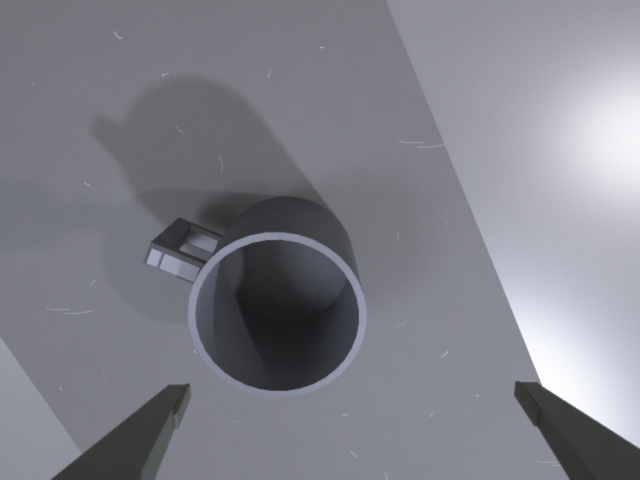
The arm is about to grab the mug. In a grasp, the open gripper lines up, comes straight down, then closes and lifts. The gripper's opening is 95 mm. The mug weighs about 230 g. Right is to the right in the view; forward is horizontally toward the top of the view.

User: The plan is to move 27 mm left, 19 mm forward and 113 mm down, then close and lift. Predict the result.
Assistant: A finger catches its edge, and pushes it aside.
